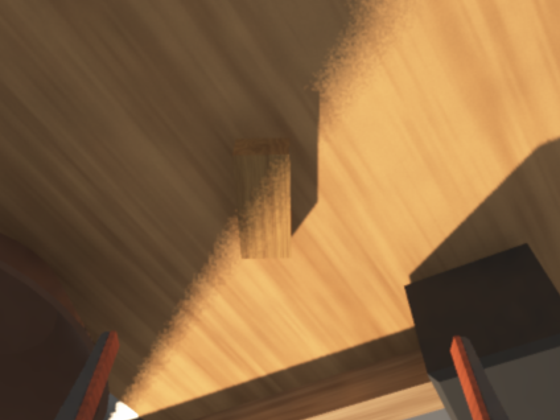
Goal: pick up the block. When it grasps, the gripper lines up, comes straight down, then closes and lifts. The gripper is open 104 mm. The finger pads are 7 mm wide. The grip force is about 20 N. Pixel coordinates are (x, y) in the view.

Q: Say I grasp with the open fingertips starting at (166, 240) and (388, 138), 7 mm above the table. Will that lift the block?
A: Yes.
